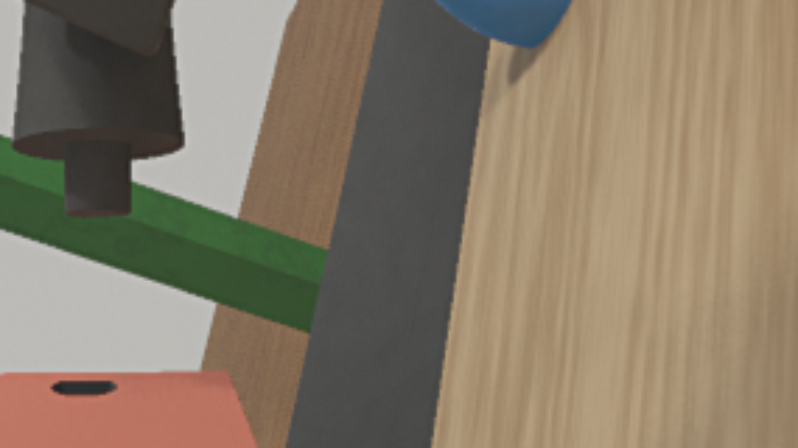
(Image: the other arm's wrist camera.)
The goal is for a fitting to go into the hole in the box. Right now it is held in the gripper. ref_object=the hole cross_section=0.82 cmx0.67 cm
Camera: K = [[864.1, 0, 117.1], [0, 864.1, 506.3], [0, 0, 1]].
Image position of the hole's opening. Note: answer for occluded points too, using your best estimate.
[84, 386]

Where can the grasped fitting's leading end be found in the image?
[98, 214]

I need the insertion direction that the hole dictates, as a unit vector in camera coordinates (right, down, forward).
[0.01, 0.91, 0.41]

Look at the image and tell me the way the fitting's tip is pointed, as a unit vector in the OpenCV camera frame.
[0.00, 0.98, 0.20]

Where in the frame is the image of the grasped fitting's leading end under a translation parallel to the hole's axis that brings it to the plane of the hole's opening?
[102, 396]

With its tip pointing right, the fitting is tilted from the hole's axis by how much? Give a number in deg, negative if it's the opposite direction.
-0.9

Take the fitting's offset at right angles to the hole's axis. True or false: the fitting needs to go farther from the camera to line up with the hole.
True

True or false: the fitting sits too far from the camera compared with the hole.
False

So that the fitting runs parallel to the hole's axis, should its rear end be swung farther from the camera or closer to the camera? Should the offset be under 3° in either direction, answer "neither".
Closer

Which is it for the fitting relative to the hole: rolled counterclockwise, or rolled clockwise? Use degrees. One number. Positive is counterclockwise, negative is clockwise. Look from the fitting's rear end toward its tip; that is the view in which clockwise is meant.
-26.0

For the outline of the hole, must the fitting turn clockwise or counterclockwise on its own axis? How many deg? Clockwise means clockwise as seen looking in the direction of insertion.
Counterclockwise, 26.0°
